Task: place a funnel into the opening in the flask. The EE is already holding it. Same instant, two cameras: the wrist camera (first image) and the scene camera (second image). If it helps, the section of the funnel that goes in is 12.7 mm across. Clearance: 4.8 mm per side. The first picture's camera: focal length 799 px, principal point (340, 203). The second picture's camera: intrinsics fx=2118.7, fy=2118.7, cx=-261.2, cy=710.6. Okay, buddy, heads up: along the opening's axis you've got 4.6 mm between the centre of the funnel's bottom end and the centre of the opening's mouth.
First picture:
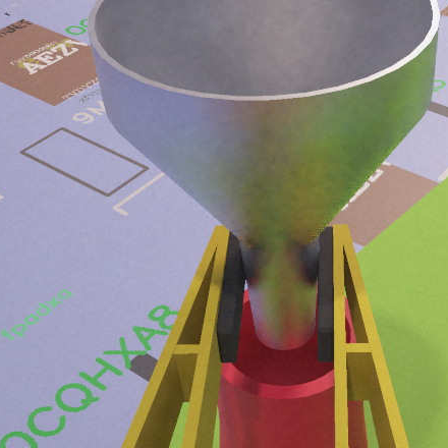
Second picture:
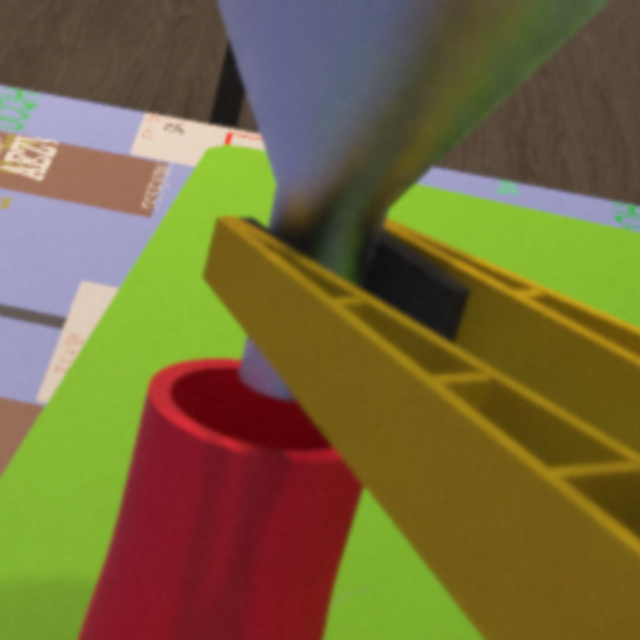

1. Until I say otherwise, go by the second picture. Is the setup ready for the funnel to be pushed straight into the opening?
Yes. It's lined up and straight, so slide it straight in.
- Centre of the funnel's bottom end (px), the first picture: (285, 327)
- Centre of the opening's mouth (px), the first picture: (287, 334)
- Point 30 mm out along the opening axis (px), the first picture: (279, 202)
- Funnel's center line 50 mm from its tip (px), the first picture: (269, 67)
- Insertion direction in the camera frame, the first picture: [0.00, 0.77, 0.63]
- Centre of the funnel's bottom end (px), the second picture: (282, 381)
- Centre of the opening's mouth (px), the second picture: (263, 407)
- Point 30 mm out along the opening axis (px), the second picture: (329, 162)
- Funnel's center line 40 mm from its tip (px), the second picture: (376, 37)
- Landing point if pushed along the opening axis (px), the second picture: (273, 416)
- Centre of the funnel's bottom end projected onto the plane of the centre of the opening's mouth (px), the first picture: (286, 344)
